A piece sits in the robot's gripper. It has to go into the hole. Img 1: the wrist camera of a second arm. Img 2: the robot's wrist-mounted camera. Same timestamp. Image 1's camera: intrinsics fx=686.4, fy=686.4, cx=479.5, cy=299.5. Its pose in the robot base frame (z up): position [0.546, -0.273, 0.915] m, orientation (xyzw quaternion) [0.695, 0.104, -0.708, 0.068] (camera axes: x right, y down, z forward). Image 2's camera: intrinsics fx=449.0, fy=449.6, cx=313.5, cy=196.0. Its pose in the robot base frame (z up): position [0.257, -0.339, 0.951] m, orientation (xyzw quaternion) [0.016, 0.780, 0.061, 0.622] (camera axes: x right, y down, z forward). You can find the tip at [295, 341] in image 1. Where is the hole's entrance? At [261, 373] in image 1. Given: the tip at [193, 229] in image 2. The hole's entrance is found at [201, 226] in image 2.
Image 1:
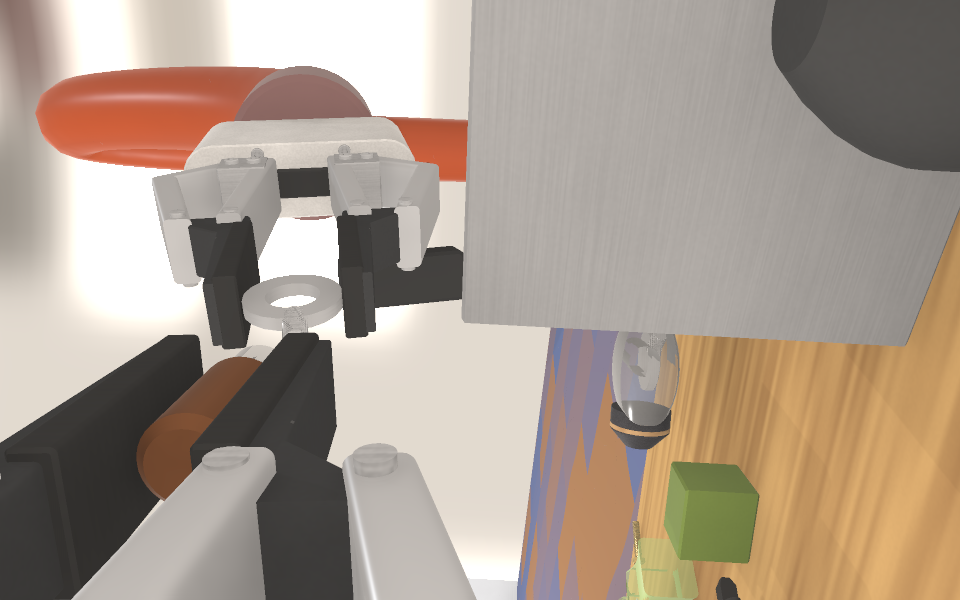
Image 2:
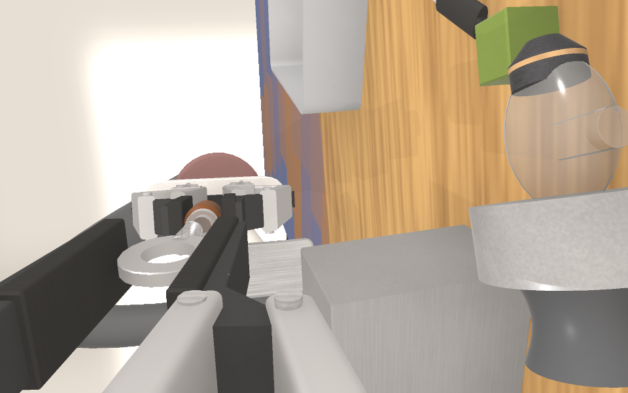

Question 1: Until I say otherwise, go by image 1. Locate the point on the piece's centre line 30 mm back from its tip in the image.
[292, 285]
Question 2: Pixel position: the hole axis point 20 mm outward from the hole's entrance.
[287, 341]
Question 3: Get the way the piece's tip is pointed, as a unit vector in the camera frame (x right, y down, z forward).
[0.26, 0.44, -0.86]
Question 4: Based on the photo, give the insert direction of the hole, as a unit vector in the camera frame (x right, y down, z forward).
[0.03, 0.24, -0.97]
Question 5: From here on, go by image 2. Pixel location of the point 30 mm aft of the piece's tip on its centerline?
[155, 274]
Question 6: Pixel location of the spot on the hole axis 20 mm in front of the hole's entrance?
[196, 234]
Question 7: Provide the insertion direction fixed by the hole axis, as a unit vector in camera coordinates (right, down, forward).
[-0.18, -0.06, 0.98]
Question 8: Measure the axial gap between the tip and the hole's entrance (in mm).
28 mm
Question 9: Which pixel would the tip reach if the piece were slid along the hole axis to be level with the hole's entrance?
[200, 220]
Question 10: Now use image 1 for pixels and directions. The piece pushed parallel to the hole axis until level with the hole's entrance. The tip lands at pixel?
[261, 385]
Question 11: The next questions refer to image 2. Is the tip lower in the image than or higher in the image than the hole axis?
Higher
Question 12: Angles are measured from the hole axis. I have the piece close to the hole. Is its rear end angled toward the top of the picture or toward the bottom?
Bottom
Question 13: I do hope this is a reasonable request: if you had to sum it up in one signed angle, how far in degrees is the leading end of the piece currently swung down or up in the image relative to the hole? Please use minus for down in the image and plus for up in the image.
+13°
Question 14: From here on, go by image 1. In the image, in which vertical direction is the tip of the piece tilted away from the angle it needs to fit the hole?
Down
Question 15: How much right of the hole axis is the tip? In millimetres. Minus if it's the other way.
0
